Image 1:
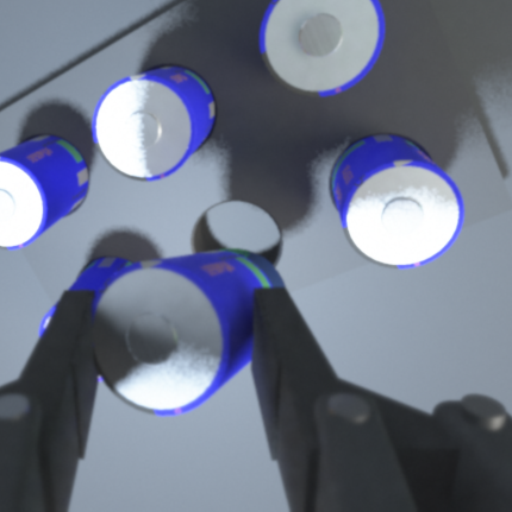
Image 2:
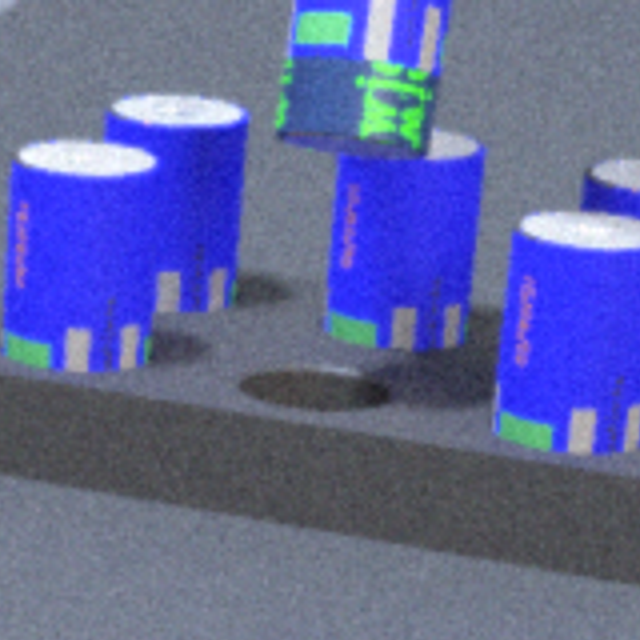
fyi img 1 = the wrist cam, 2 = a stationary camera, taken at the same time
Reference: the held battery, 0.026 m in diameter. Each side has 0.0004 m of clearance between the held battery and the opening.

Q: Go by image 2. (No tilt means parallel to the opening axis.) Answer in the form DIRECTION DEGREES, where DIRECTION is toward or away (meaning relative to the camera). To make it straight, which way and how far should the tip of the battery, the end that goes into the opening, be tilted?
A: away 19.3

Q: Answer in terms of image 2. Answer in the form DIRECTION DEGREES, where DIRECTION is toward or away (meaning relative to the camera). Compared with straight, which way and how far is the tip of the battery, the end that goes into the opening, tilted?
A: toward 19.3

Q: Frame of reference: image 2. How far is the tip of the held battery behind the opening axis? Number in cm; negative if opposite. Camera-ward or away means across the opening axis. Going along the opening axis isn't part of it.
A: -0.24

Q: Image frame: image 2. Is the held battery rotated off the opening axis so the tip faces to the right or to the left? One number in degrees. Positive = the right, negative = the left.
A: -3.1
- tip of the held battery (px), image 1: (234, 301)
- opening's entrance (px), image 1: (236, 243)
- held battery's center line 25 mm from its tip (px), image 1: (201, 316)
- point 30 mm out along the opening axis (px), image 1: (226, 280)
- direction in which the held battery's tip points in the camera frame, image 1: [0.42, -0.03, 0.91]
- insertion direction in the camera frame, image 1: [0.24, -0.31, 0.92]
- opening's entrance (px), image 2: (316, 387)
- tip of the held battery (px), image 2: (351, 147)
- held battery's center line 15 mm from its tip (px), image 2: (364, 57)
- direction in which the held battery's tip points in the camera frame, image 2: [-0.13, 0.99, 0.10]
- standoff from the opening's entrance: 4.23 cm
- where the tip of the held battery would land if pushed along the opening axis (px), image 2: (329, 392)
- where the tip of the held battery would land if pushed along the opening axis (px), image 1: (246, 244)

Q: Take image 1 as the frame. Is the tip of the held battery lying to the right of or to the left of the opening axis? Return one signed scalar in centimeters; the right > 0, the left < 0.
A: 0.33
